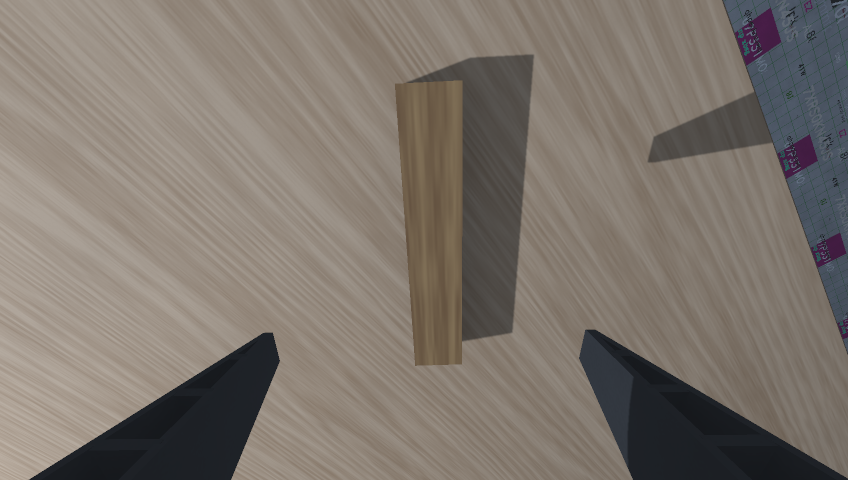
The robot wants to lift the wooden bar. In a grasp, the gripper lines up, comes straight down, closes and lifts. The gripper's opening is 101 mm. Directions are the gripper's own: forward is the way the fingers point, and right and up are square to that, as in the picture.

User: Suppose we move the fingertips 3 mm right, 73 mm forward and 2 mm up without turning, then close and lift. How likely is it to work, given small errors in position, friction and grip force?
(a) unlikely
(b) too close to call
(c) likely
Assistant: b

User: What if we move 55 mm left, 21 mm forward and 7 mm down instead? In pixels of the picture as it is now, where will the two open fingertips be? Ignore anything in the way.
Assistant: (165, 325) and (417, 322)

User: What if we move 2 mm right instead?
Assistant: (283, 347) and (589, 344)

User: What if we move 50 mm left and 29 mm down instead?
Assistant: (157, 410) and (431, 408)

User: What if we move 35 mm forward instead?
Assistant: (310, 290) and (545, 287)

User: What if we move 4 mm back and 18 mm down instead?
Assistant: (281, 396) and (578, 394)
